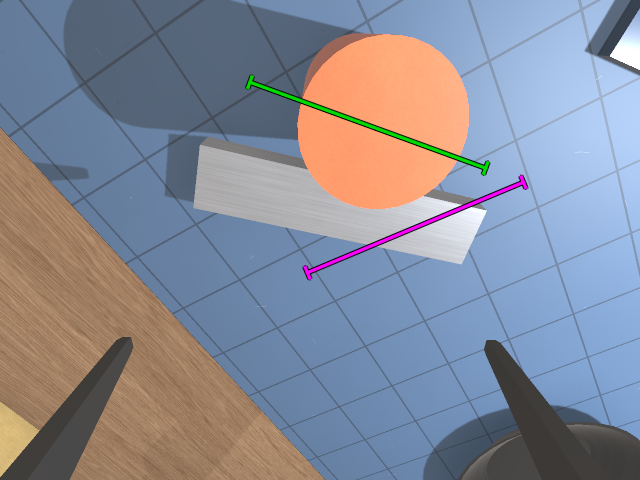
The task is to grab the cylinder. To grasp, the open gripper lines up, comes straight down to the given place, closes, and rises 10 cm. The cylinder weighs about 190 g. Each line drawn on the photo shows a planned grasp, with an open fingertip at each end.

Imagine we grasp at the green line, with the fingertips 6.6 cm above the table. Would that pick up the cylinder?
Yes
